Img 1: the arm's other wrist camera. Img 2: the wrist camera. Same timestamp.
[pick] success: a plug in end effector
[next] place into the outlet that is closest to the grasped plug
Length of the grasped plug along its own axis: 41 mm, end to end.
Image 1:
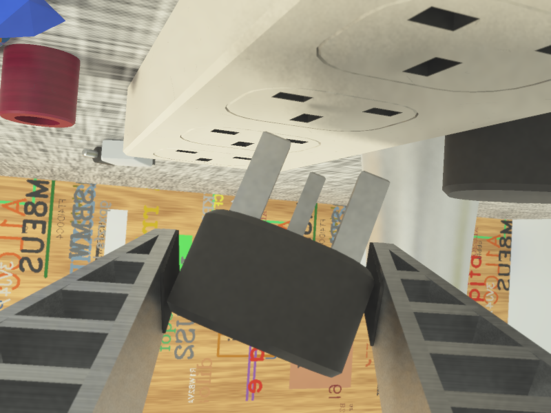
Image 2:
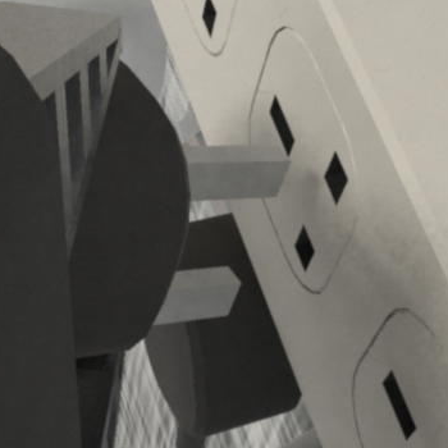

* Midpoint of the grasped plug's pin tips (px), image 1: (320, 169)
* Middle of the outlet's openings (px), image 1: (319, 112)
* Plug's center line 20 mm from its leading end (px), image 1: (288, 250)
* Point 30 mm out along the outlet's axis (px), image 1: (311, 242)
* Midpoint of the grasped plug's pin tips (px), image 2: (222, 195)
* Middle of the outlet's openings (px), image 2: (298, 164)
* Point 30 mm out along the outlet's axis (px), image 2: (111, 203)
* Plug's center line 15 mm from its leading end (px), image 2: (136, 199)
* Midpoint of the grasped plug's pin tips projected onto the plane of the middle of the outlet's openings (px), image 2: (303, 177)
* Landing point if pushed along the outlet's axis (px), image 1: (324, 110)
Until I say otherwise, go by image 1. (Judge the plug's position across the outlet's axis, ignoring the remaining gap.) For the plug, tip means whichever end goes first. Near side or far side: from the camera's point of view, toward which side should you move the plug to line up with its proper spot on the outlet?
Far side
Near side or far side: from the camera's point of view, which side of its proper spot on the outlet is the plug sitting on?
Near side
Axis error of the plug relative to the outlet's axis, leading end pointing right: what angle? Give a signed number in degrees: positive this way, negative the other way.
17.7
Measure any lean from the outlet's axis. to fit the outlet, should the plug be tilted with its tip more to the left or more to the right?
left
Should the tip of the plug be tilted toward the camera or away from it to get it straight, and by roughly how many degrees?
Toward the camera, 10.6°
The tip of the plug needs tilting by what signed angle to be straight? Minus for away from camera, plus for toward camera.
+10.6°
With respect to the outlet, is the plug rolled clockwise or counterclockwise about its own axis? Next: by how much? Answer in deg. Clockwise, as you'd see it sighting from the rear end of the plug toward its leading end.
21.1° counterclockwise
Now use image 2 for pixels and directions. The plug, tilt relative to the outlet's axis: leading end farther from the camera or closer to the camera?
Farther
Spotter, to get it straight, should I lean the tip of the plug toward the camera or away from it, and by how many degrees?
Toward the camera, 18.9°
